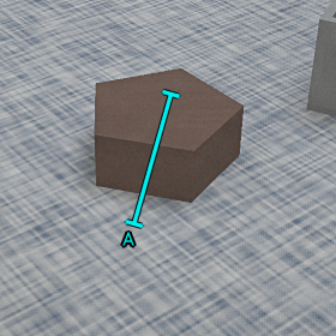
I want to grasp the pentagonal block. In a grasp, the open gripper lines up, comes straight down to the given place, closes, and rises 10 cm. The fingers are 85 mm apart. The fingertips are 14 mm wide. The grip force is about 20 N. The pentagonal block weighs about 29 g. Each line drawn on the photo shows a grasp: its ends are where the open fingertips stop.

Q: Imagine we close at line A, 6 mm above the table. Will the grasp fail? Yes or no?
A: No
